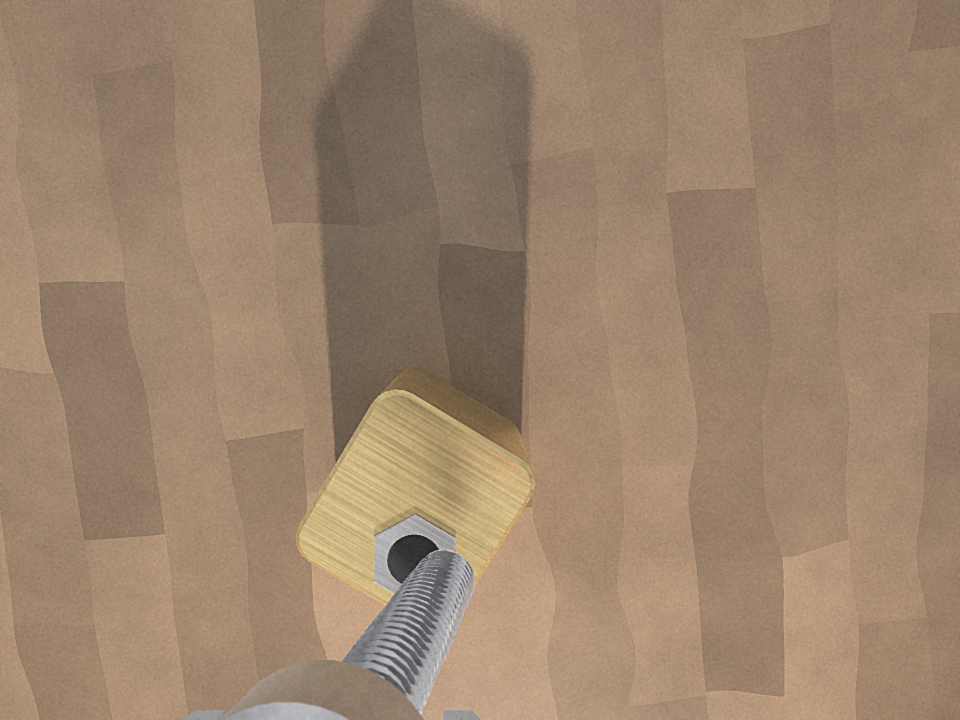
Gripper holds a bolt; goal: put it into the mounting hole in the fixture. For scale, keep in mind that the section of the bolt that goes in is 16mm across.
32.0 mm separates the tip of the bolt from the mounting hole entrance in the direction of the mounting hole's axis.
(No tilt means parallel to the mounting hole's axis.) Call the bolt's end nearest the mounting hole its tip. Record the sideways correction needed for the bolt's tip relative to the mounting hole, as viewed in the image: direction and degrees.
Left, 9.1°
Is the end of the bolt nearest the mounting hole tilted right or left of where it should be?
right
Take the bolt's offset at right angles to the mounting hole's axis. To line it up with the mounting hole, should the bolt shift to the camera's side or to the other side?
the other side
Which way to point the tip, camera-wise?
Toward the camera.
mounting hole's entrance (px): (414, 560)
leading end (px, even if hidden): (445, 579)
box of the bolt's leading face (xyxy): [417, 550, 473, 607]
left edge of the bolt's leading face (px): (418, 573)
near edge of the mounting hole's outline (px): (418, 534)
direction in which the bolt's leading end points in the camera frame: [0.13, 0.01, 0.99]
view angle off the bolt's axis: 20.3°
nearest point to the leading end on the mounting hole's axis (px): (402, 611)
